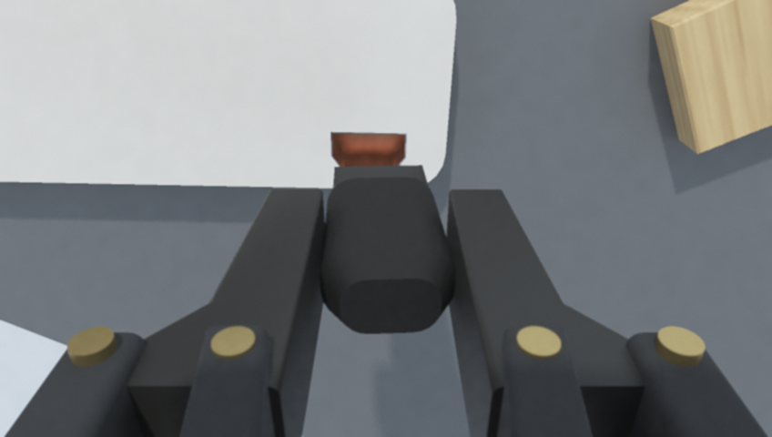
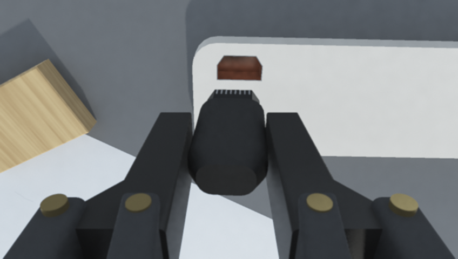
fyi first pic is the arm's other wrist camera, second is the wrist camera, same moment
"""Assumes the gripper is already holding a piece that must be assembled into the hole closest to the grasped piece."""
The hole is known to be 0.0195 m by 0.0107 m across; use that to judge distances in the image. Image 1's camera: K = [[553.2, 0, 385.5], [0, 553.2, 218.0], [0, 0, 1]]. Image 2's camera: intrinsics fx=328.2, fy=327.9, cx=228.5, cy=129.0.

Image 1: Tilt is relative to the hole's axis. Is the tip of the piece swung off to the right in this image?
No.
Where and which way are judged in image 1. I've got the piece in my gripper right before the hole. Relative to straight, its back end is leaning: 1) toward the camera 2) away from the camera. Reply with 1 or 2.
1
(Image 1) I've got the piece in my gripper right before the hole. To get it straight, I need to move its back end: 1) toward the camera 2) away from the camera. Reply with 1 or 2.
2
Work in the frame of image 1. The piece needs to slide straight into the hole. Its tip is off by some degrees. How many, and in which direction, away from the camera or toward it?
2 degrees, away from the camera.
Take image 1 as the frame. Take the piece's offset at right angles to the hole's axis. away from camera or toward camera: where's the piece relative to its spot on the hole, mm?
toward camera, 3.6 mm
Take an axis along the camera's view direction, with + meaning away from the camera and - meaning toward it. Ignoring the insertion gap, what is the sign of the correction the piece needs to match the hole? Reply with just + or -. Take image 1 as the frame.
+
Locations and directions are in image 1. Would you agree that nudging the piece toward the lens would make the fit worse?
Yes
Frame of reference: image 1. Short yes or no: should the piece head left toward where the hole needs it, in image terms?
Yes
